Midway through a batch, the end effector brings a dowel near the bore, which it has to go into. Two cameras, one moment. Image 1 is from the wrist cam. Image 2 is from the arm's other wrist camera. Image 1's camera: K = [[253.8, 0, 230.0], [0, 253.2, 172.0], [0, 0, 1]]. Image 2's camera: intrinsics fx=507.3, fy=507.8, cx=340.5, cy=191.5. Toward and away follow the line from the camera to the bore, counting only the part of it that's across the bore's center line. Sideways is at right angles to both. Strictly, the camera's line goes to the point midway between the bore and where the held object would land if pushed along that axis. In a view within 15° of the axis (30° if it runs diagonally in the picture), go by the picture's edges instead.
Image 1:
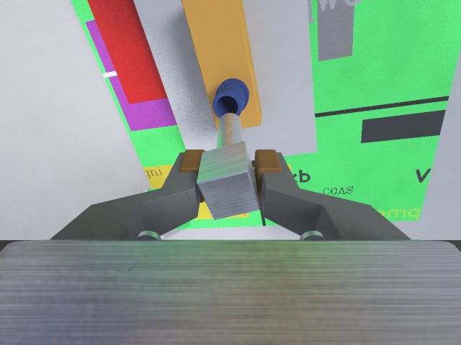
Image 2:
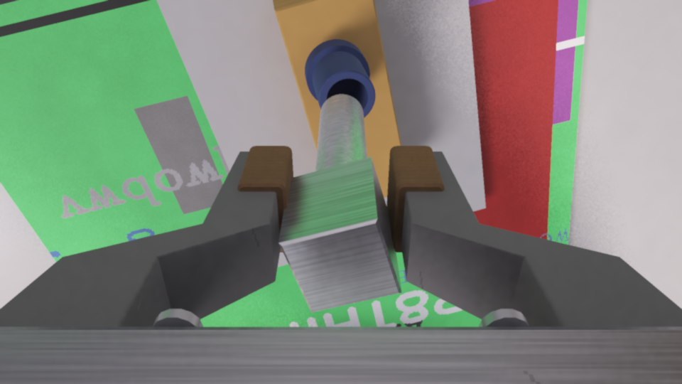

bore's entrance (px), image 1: (227, 106)
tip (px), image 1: (230, 123)
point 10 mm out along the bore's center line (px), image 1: (224, 112)
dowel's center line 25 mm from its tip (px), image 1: (229, 143)
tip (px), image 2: (341, 114)
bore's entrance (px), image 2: (347, 98)
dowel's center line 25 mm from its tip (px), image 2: (341, 157)
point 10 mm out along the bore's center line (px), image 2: (352, 111)
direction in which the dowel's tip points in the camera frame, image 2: [0.00, -0.54, 0.84]
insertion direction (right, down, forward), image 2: [-0.15, -0.54, 0.83]
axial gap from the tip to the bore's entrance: 18.4 mm
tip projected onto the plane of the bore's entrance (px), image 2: (332, 89)
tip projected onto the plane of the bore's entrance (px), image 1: (234, 112)
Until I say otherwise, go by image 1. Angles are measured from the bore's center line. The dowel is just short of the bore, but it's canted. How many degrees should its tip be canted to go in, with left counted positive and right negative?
-8°
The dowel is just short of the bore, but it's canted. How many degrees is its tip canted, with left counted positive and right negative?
+8°
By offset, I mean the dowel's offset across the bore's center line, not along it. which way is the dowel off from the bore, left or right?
right
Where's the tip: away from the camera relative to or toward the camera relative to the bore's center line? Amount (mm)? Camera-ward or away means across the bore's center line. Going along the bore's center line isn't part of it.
1.0 mm away
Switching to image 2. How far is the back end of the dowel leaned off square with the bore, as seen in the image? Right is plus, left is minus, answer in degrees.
-8°
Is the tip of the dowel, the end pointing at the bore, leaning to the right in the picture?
Yes
